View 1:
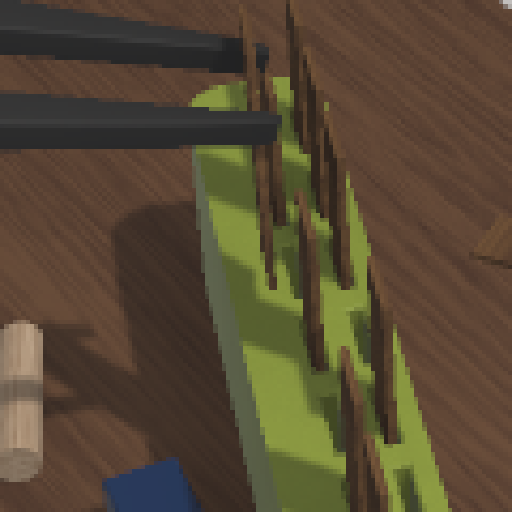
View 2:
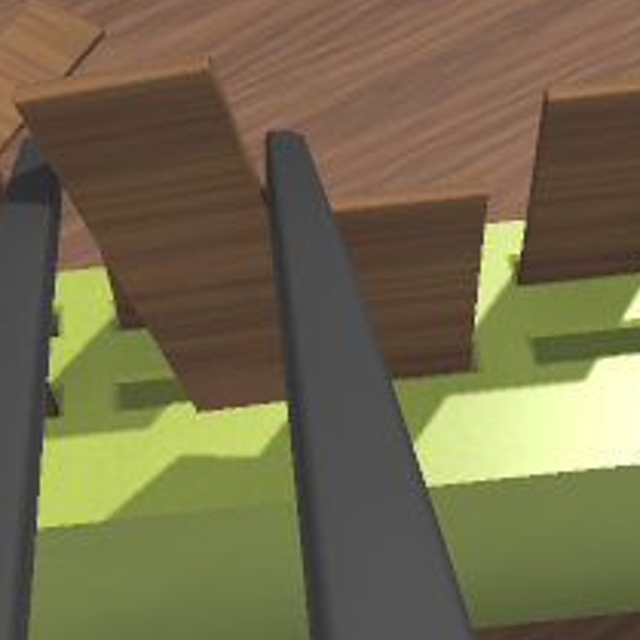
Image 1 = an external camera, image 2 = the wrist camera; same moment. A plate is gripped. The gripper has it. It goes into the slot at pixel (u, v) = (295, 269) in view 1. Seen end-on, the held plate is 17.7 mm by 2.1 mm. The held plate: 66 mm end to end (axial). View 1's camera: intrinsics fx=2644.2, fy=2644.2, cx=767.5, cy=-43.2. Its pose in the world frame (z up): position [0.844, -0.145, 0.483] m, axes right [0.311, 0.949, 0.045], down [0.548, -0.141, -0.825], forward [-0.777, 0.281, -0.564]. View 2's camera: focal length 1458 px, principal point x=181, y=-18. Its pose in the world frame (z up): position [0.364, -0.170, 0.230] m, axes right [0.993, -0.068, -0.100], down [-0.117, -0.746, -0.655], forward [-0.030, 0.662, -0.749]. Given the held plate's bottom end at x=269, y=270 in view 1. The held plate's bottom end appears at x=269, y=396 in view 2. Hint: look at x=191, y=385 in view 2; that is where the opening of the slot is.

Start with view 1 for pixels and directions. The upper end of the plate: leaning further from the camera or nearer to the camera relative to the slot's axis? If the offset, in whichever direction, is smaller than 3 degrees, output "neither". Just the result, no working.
Further
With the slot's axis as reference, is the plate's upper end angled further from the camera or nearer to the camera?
Further
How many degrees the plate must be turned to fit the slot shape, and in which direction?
3.0° counterclockwise
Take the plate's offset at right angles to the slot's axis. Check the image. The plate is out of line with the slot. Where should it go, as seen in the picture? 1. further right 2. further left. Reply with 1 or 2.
1
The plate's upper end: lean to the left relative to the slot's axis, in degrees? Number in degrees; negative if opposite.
0.7
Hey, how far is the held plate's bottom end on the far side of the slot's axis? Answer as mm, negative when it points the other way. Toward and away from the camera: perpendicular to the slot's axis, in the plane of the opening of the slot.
-10.6
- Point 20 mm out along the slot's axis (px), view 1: x=290, y=205
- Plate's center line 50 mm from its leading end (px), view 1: x=251, y=83
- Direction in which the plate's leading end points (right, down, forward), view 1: [0.00, 0.90, 0.43]
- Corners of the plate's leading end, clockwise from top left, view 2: x=197, y=397, x=341, y=378, x=342, y=394, x=198, y=413
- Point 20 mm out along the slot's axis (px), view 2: x=175, y=310
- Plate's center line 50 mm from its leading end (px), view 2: x=157, y=172
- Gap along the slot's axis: 9.7 mm
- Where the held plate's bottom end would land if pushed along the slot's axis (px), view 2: x=273, y=430
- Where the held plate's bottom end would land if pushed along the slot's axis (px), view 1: x=271, y=301
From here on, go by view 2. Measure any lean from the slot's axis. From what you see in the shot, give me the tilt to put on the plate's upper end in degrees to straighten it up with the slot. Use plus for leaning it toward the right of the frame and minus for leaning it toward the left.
9.1°
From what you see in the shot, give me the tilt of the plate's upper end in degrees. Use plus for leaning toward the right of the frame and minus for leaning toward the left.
-9.1°
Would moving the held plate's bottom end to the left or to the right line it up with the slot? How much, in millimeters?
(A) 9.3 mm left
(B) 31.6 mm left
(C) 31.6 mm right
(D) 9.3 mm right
A
